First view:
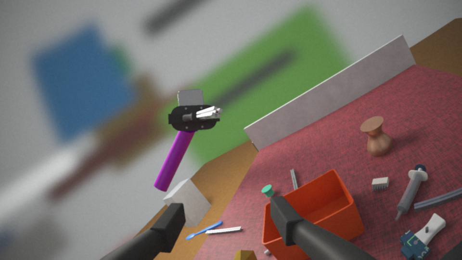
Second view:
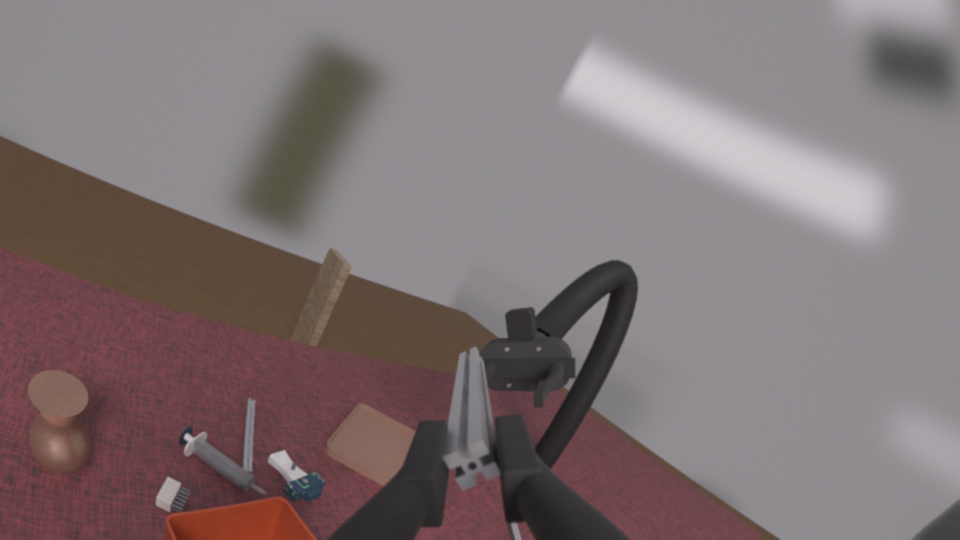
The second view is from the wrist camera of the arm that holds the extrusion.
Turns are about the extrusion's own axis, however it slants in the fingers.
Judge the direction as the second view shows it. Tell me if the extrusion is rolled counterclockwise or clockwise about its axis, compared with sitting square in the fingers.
counterclockwise
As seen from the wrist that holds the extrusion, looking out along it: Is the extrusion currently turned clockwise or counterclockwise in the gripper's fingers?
counterclockwise
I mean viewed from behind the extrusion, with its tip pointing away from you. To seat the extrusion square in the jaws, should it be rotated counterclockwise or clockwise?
clockwise
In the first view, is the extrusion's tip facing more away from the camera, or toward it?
toward
